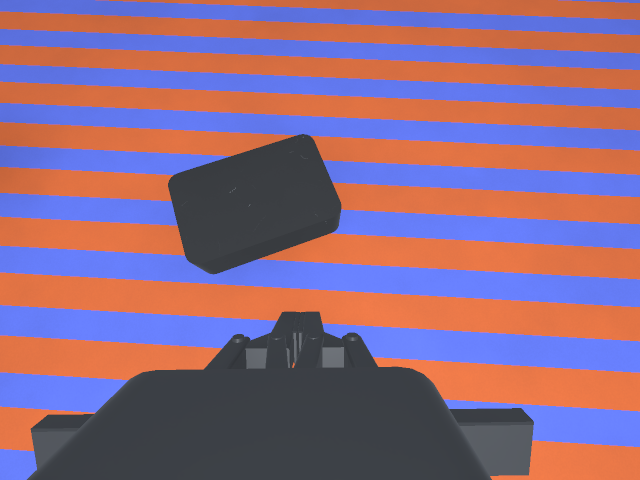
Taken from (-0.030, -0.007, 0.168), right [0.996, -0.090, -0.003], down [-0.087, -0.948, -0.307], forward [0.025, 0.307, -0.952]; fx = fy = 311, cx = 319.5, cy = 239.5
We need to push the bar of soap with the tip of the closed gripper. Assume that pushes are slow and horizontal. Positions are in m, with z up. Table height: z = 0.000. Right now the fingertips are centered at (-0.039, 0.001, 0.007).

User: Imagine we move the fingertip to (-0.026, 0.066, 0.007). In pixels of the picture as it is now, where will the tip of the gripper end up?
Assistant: (316, 204)

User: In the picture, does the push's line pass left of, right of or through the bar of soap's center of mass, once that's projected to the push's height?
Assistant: Right of it

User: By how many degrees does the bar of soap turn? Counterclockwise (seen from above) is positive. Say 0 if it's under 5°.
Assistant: 29

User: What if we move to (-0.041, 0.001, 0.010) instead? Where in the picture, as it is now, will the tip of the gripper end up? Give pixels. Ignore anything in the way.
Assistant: (296, 325)
